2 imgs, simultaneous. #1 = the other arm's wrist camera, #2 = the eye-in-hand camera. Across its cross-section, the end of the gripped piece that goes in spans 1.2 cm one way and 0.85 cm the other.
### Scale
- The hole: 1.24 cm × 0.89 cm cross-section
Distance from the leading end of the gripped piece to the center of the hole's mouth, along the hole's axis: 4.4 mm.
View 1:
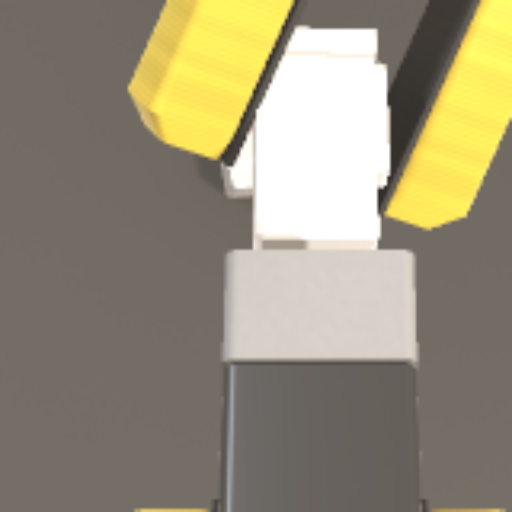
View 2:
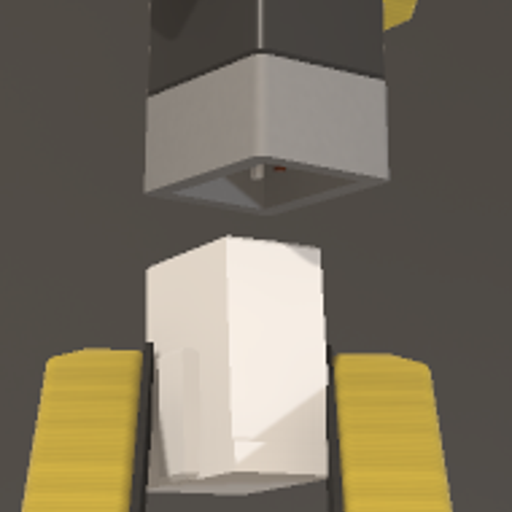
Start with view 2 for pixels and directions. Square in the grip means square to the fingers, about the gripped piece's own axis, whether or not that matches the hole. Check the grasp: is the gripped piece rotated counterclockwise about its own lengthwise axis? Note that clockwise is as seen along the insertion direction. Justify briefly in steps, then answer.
Across its leading end, its midline runs from (184, 251) to (277, 261)
Square in the fingers, that would run from (177, 257) to (286, 255)
So it's rolled about 32° clockwise
So: No

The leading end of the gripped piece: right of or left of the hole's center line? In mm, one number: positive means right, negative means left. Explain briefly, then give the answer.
Leading end at (231, 256), hole at (264, 187)
Gap along the axis ≈ 4.4 mm
Pushed straight in, it lands at (232, 199)
Its miss has a component of 31.9 px left
Scale that way ≈ 12.79 px/mm
Offset = 31.9 / 12.79 = 2.5 mm
So: -2.5

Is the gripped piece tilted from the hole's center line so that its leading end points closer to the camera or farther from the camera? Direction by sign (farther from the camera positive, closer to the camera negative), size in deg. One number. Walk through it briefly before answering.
Leading end at (231, 256)
10 mm back along its center line: (236, 391)
If it were straight, that would be at (230, 391)
The difference has a component of 0.4 px closer to the camera
At about 1.71 px/mm, that's 0.4 / 1.71 = 0.2 mm
Its back end leans asin(0.2 / 10) = 1° that way, so its leading end points farther from the camera
So: 1

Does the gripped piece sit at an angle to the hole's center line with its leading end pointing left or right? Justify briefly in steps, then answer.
Leading end at (231, 256)
10 mm back along its center line: (236, 391)
If it were straight, that would be at (230, 391)
The difference has a component of 5.5 px right
At about 13.25 px/mm, that's 5.5 / 13.25 = 0.4 mm
Its back end leans asin(0.4 / 10) = 2° that way, so its leading end points left
So: Left

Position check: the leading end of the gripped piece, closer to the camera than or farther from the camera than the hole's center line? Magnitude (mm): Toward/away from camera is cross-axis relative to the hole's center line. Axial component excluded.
Farther, 4.2 mm
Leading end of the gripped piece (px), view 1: (314, 272)
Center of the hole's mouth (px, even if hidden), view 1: (320, 300)
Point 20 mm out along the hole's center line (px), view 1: (320, 52)
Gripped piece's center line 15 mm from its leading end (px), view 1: (310, 87)
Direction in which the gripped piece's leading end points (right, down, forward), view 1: [0.02, 0.83, -0.56]
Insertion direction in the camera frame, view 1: [0.00, 0.80, -0.60]
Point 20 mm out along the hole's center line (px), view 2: (264, 467)
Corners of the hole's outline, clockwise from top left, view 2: (171, 193), (265, 163), (359, 181), (263, 209)
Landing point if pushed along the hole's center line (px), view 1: (313, 329)

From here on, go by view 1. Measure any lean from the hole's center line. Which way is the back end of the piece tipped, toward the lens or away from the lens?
Toward the lens

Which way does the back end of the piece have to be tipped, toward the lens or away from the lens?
Away from the lens
